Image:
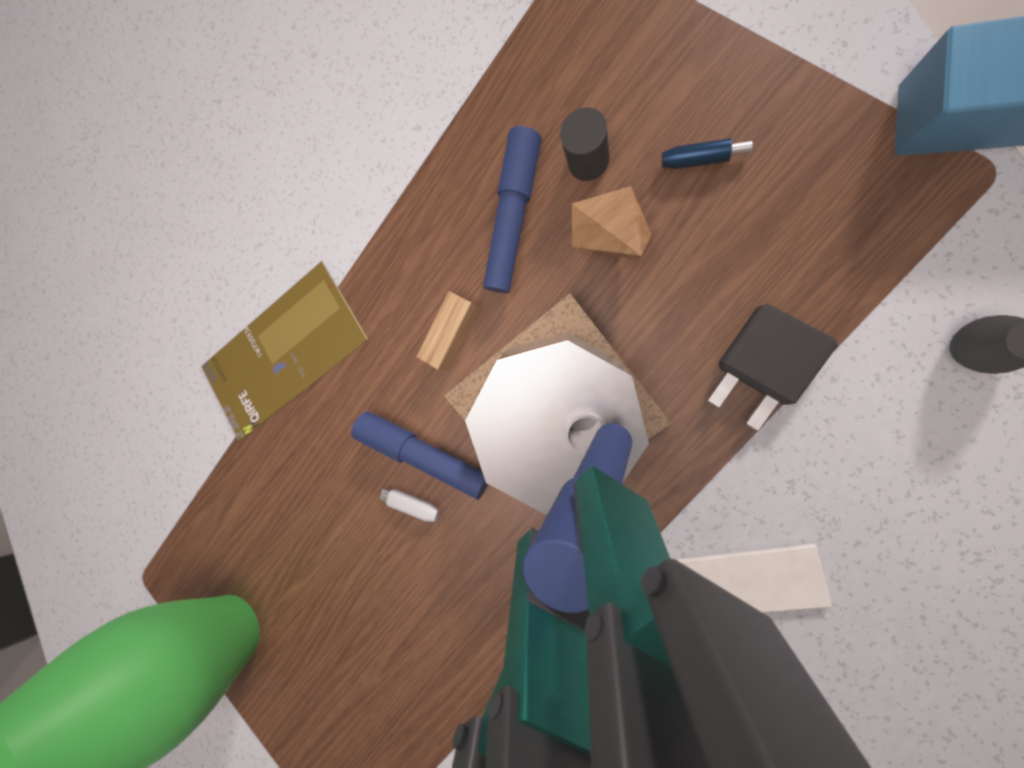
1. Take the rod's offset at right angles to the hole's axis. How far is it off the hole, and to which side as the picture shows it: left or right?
10.7 mm to the right
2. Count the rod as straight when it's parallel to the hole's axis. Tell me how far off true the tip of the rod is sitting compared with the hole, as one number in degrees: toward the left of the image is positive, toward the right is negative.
-15.1°
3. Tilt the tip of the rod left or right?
Left
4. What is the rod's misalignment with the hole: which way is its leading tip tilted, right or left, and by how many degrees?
Right, 15.1 degrees
